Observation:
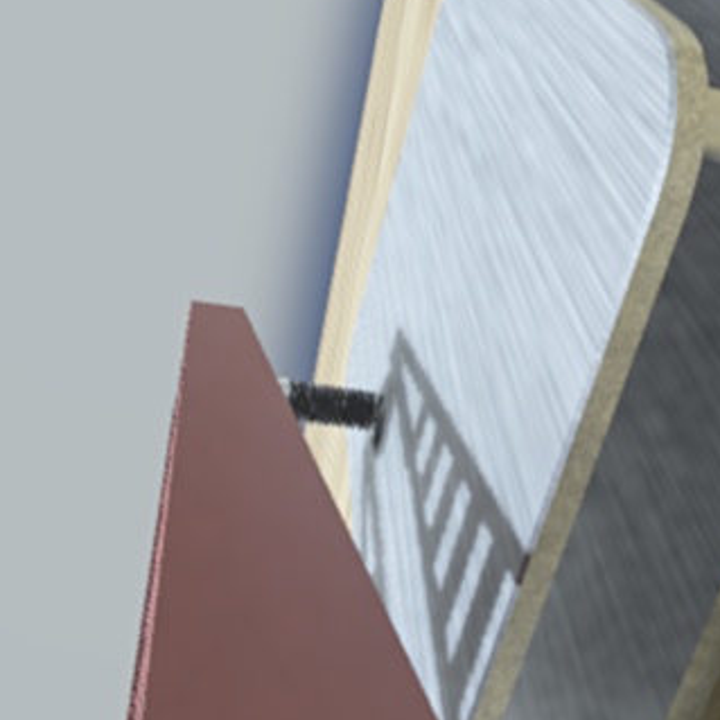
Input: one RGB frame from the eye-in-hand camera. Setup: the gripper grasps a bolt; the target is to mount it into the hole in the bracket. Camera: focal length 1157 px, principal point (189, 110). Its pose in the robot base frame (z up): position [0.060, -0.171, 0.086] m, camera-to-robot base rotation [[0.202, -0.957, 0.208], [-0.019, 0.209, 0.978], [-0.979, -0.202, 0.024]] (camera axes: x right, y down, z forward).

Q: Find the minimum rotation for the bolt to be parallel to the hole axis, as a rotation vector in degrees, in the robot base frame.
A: [-2, 4, 0]
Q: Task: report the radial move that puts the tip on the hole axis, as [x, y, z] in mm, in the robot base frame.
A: [-1.5, -3.1, 0.0]
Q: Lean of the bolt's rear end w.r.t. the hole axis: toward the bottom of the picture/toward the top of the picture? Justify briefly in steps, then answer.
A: Tip at (373, 411)
10 mm back along its center line: (302, 402)
If it were straight, that would be at (303, 396)
The difference has a component of 5.2 px toward the bottom of the picture
At about 7.36 px/mm, that's 5.2 / 7.36 = 0.7 mm
Its rear end leans asin(0.7 / 10) = 4° that way, so its tip points toward the top of the picture
Answer: down
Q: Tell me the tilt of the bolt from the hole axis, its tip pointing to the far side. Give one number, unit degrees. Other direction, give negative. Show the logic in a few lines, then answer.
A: If it were straight, the bolt would be seen about 80° from end-on
It's seen about 77° from end-on
Its rear end leans 80 - 77 = 3° to the near side, so its tip points to the far side
Answer: 3
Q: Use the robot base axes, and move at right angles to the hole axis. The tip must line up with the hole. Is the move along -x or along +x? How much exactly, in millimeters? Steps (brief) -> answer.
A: Move toward the bottom of the picture ≈ 1.5 mm, along [-1.00, -0.01, 0.00]
Move to the far side ≈ -3.0 mm, along [-0.01, 1.00, 0.00]
x: 1.5 × -1.0 + -3.0 × -0.01 = -1.5 mm
Answer: 1.5 mm -x
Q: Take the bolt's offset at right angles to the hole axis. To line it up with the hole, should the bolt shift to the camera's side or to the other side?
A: the camera's side
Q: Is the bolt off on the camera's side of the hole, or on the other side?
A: the other side
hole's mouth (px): (378, 424)
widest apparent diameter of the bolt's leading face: 43 px
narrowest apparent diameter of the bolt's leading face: 9 px
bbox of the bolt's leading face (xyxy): [368, 390, 378, 433]
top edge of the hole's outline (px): (382, 397)
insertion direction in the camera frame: [0.98, 0.20, -0.02]
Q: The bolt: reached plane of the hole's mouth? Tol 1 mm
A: yes
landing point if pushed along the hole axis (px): (376, 412)
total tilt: 5°
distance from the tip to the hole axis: 3.4 mm
